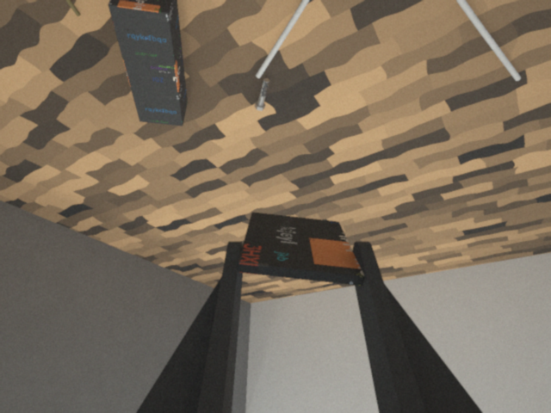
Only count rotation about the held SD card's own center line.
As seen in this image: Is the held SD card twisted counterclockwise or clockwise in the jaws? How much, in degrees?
6° clockwise
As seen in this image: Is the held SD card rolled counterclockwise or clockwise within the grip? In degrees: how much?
6° clockwise
